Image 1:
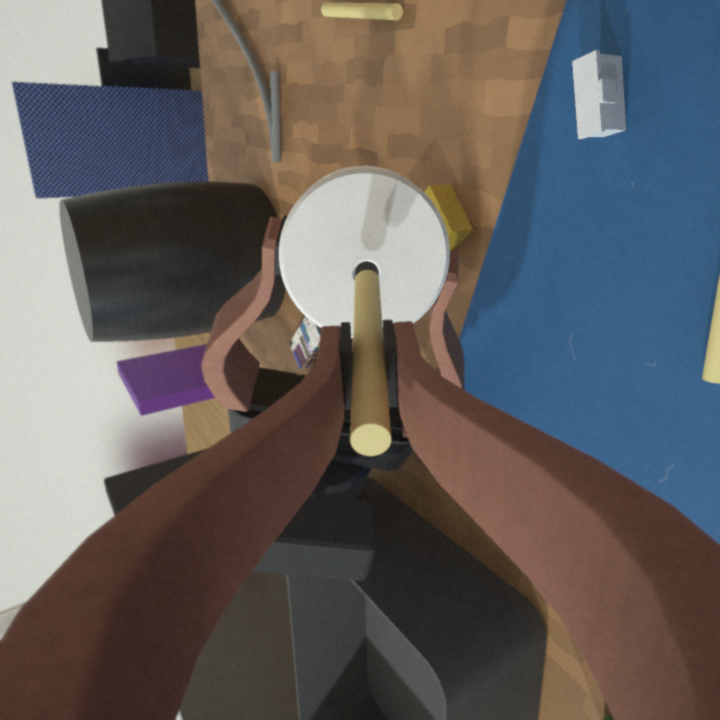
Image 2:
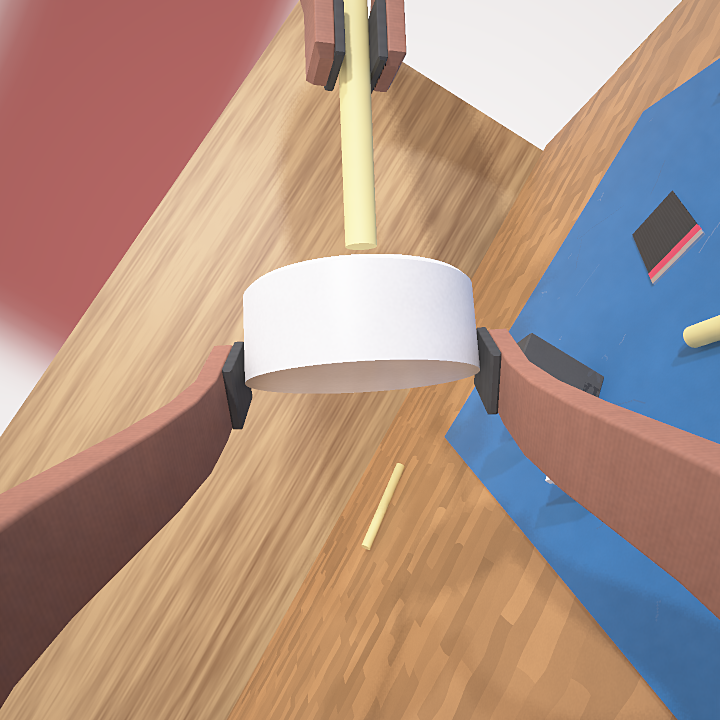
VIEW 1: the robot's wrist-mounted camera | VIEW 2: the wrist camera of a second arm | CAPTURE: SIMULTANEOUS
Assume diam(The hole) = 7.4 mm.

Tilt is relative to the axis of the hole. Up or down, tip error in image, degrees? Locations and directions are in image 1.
Up 9.1°
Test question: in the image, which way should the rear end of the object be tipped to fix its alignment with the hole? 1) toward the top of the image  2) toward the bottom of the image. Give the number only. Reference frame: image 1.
1
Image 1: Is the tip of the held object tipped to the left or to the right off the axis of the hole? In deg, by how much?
0.5 degrees right
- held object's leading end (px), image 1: (367, 281)
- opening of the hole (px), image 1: (366, 273)
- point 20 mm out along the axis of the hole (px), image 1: (368, 290)
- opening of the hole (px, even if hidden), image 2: (363, 286)
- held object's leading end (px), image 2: (361, 246)
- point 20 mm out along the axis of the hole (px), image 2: (358, 201)
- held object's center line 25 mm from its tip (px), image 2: (356, 134)
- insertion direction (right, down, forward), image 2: [0.06, 0.98, -0.17]
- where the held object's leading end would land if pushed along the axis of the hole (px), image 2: (363, 286)
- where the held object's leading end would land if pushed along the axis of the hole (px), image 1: (366, 274)
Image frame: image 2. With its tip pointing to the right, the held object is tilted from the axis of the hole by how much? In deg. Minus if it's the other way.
-1.3
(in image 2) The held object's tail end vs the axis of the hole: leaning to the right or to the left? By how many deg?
1.3 degrees right
